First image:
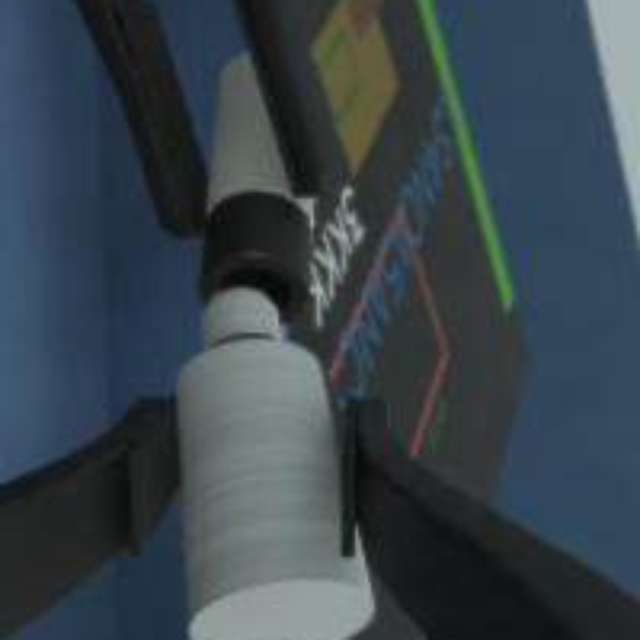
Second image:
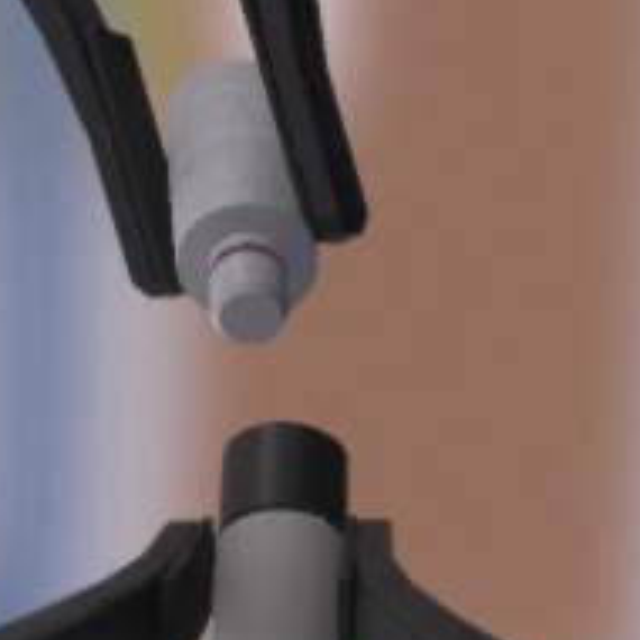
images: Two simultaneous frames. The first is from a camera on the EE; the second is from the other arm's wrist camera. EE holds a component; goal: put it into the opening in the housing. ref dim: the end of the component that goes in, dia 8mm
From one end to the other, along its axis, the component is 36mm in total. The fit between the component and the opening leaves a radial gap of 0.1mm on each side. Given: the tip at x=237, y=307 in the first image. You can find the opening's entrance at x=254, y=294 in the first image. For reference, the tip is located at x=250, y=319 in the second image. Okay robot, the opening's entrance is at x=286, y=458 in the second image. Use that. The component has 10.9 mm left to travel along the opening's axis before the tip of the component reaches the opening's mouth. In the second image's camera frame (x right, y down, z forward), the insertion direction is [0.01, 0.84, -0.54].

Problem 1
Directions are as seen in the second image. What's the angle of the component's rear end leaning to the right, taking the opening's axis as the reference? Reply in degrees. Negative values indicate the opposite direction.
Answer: -4
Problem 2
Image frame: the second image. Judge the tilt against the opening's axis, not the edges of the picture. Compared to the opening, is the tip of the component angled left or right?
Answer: Right.
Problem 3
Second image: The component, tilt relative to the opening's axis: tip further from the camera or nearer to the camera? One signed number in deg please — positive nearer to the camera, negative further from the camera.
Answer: 11
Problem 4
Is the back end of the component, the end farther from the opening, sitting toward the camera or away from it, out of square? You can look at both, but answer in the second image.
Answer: Away from it
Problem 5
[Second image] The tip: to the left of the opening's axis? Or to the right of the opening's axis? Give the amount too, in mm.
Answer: left, 4.3 mm
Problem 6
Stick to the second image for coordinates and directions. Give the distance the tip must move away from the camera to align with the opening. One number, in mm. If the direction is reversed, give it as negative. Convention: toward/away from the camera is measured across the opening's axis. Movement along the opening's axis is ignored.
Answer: 8.5
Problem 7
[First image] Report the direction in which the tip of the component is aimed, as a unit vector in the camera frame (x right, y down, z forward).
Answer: [-0.16, -0.86, 0.49]
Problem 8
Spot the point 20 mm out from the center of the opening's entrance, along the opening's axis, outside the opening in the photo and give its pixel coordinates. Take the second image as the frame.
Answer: x=292, y=310
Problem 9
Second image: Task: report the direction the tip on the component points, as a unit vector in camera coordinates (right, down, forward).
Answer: [0.11, 0.72, -0.68]
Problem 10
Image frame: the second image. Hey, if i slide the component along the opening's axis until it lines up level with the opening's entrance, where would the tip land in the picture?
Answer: x=245, y=403
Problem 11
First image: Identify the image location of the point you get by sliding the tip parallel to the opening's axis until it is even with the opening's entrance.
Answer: x=243, y=234
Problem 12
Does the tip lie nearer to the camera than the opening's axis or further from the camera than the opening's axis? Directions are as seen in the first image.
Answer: nearer
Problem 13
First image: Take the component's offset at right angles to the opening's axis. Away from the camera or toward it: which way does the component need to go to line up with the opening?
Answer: away
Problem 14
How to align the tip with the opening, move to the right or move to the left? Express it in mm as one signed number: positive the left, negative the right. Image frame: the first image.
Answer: -1.7
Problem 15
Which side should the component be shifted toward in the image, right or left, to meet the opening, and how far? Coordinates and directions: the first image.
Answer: Right, 1.7 mm
